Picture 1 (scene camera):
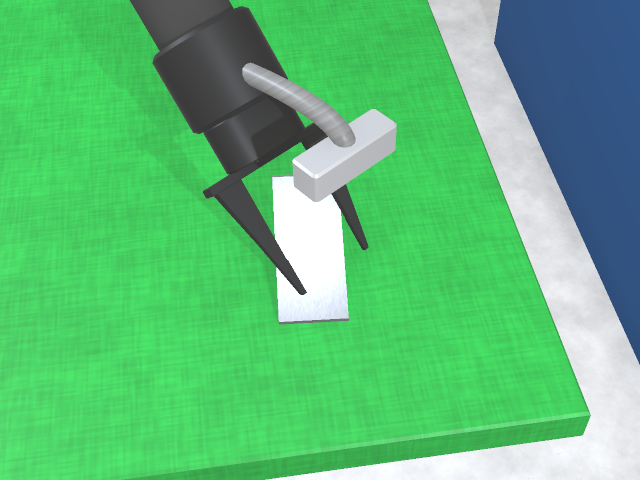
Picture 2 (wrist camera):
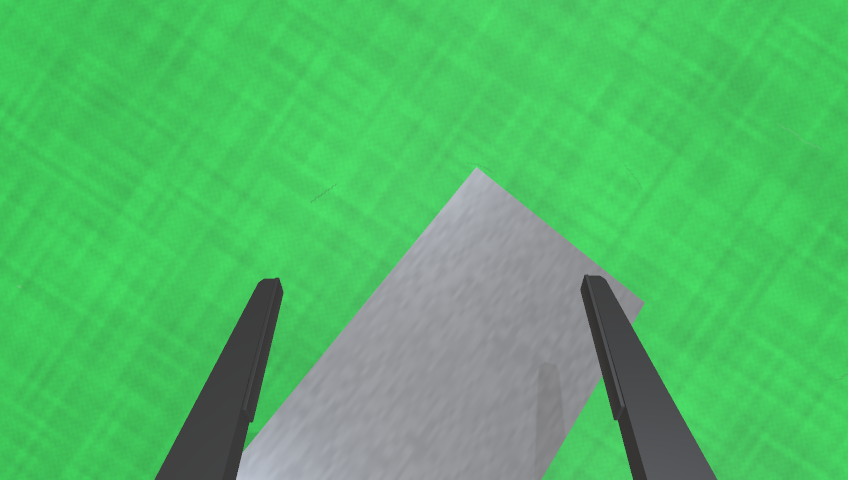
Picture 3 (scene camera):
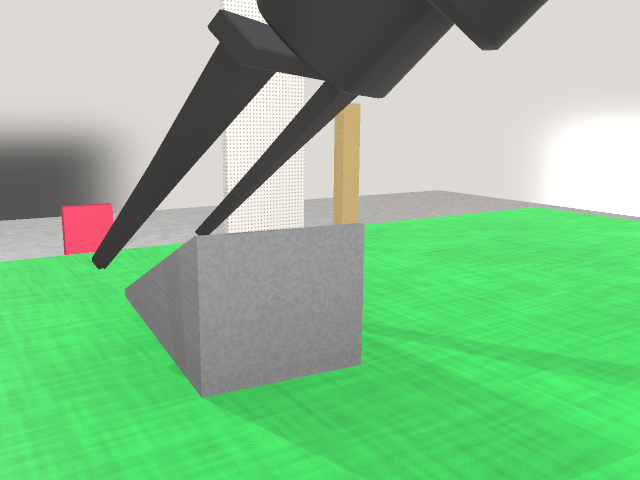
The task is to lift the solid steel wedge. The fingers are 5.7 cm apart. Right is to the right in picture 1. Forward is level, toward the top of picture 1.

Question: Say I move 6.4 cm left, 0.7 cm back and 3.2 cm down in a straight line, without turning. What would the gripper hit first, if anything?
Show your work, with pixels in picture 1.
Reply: Path of the gripper's tip: (335, 271) to (248, 307)
Height above the table: 2.5 cm to -0.8 cm
After 1.3 cm, a finger hits the solid steel wedge at (343, 251).
Answer: The solid steel wedge
